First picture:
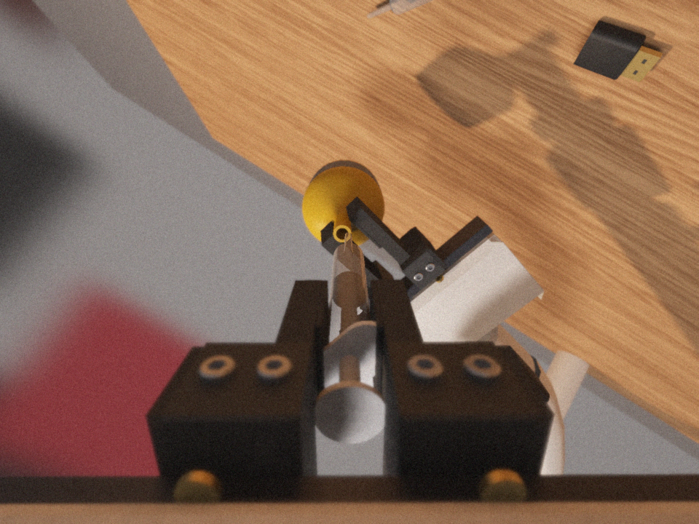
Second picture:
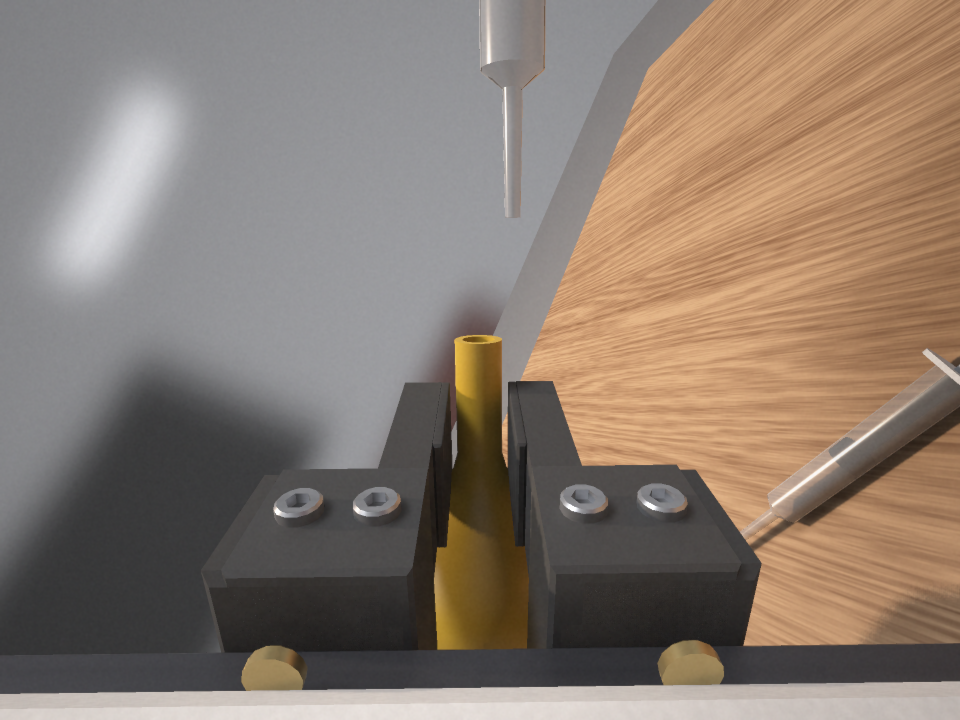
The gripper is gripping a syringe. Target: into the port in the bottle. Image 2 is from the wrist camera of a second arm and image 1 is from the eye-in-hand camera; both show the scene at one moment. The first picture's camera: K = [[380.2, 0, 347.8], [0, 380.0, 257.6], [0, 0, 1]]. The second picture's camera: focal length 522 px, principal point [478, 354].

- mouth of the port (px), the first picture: [342, 233]
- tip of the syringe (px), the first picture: [348, 235]
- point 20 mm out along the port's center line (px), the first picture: [341, 247]
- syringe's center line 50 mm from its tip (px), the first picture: [348, 287]
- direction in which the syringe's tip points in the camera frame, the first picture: [0.00, -0.38, 0.93]
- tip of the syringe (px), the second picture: [512, 217]
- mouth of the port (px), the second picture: [478, 339]
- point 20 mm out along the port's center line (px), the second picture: [476, 229]
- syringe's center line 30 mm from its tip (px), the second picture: [512, 35]
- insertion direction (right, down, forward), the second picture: [0.01, 0.98, 0.22]
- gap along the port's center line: 22 mm
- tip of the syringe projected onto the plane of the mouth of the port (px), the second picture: [512, 336]
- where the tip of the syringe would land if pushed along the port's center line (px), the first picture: [348, 221]
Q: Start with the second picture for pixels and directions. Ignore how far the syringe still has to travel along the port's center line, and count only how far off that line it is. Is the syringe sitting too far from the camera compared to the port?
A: Yes
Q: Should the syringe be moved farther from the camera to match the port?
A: No
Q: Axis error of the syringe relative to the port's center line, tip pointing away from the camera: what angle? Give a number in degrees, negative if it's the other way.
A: 1
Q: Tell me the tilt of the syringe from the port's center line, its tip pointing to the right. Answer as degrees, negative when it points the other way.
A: 0
